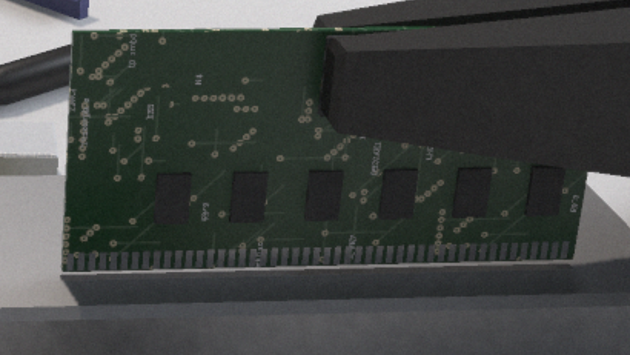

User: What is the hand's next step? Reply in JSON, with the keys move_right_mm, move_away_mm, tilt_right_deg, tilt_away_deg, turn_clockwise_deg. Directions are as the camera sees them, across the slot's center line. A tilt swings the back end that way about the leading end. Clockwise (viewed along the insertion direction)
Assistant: {"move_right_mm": 0.1, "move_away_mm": -0.1, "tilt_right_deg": 0, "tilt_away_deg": 0, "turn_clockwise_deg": 0}
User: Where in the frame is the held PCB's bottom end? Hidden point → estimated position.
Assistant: [320, 264]
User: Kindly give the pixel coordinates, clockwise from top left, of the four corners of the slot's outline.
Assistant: [70, 274], [558, 263], [563, 269], [72, 280]
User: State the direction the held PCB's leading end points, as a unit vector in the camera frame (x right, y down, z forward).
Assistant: [-0.03, 0.94, 0.33]
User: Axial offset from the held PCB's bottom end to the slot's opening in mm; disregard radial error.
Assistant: 1.5 mm
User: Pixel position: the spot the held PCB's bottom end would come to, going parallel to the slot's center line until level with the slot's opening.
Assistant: [319, 271]
